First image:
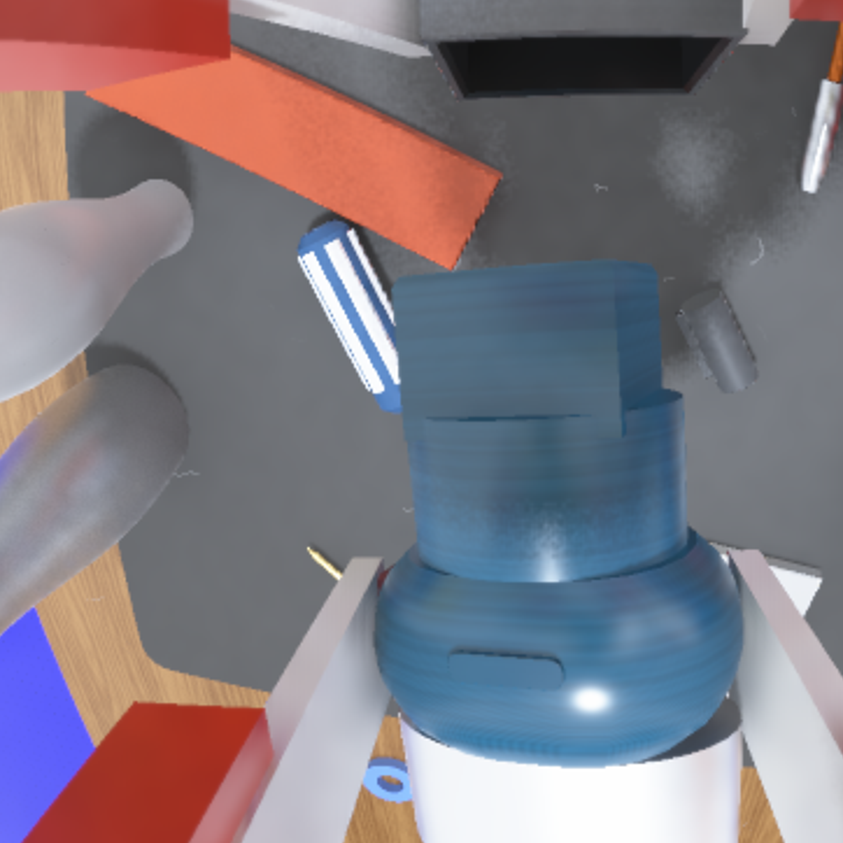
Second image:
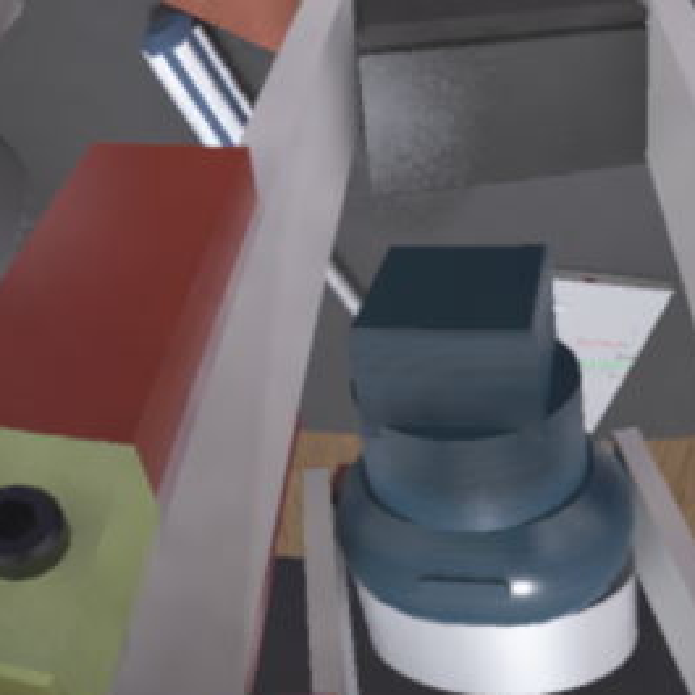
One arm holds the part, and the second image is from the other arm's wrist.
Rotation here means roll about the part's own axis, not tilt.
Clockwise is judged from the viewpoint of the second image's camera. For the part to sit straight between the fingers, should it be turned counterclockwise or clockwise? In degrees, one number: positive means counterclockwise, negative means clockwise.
17
